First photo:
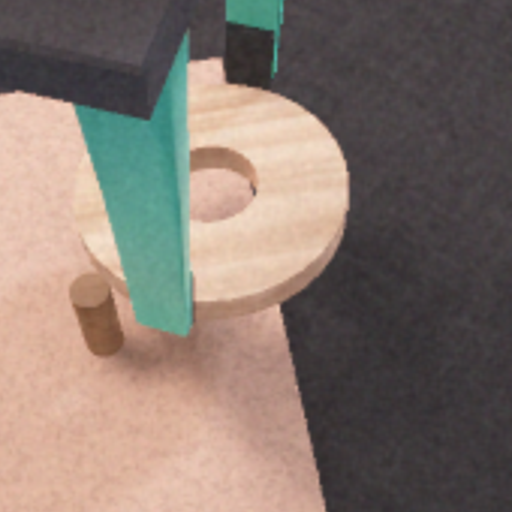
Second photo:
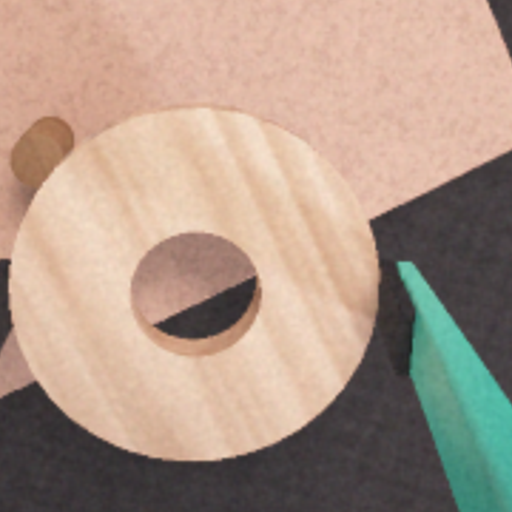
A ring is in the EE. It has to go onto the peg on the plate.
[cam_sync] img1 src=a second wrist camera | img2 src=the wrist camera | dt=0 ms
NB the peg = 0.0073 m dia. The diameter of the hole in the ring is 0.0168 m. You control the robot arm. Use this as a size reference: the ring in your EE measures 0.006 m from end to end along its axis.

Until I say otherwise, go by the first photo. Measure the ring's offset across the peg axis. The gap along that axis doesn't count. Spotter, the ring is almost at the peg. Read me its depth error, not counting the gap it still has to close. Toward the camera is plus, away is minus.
-10.6 mm
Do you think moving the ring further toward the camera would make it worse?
No
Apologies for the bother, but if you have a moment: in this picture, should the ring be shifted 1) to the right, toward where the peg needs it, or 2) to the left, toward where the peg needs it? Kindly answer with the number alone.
2
